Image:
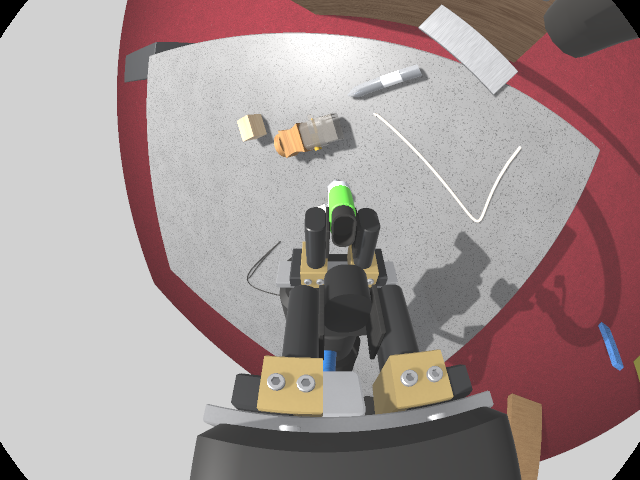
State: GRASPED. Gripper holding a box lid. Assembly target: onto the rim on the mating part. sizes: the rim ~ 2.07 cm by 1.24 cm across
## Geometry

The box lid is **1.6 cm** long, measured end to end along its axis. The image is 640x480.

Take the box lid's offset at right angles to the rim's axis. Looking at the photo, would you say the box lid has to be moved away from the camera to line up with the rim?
No
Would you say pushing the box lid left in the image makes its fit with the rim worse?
Yes
